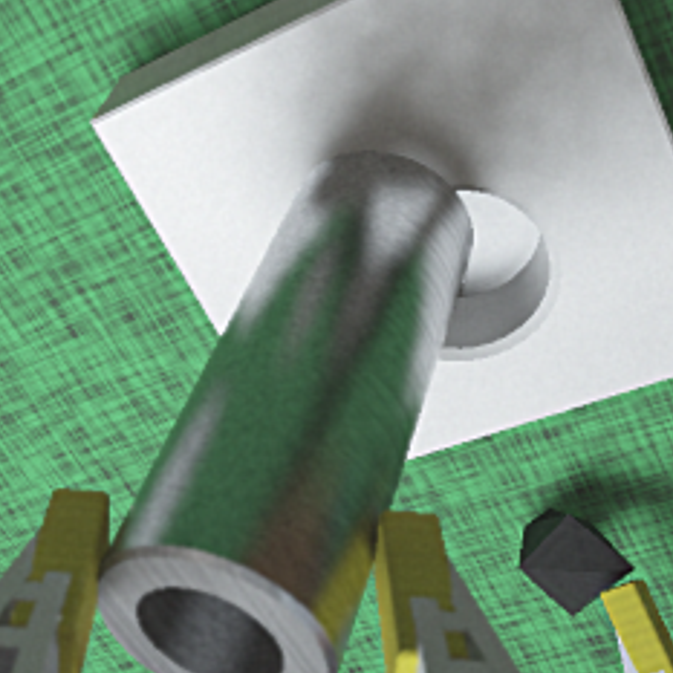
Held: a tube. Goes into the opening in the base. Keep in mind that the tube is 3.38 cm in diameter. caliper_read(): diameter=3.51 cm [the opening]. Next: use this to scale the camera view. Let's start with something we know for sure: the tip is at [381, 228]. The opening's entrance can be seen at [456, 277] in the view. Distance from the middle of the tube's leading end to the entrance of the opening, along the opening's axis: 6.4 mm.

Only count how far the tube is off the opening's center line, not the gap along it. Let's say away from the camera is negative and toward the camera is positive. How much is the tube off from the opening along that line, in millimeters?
+13.6 mm
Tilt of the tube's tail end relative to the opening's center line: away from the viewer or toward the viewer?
Away
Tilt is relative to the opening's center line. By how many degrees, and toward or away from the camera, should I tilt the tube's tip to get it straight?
10 degrees, away from the camera.
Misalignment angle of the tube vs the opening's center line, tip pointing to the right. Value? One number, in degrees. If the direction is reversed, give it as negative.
+12
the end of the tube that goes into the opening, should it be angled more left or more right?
left
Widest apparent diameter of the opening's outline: 186 px
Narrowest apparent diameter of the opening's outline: 158 px
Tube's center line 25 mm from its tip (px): [345, 314]
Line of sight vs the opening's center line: 29°
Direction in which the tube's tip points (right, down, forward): [0.36, -0.61, 0.70]
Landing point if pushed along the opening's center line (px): [382, 213]
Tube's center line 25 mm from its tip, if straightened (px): [375, 295]
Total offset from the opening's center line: 19.6 mm
